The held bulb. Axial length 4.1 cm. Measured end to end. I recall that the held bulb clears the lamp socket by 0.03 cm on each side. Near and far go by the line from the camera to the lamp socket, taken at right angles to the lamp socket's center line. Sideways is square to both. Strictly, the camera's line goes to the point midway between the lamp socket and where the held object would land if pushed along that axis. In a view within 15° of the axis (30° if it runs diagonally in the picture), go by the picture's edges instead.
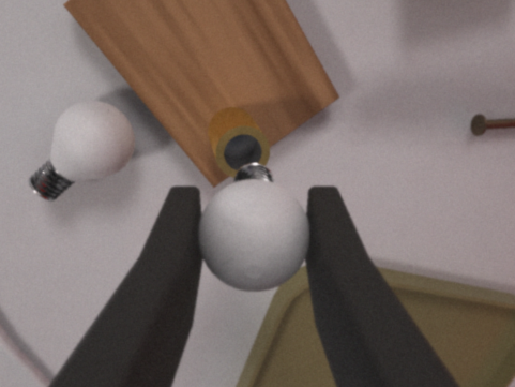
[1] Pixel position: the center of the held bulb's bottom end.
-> (254, 180)

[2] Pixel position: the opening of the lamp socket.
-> (243, 153)

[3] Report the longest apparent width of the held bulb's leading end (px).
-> 39 px

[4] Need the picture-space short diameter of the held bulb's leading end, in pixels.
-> 34 px

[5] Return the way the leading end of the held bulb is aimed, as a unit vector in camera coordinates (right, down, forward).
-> [0.00, -0.55, 0.83]

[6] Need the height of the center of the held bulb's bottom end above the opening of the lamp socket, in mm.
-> 17.1 mm

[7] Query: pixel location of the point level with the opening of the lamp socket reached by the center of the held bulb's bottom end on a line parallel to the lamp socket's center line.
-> (244, 160)

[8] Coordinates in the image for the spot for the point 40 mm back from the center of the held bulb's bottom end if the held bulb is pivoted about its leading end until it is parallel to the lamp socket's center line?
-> (289, 251)

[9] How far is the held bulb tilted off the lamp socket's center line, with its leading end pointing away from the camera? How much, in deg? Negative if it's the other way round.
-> -1.0

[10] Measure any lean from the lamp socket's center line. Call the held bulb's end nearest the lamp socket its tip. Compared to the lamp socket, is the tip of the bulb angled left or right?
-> Right.

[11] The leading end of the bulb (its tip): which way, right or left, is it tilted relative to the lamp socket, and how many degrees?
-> Right, 12.3°

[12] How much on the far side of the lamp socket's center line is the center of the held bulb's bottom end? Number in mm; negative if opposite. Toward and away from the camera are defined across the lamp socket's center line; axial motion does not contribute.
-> +2.4

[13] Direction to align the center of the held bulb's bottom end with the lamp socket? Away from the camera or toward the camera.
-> Toward
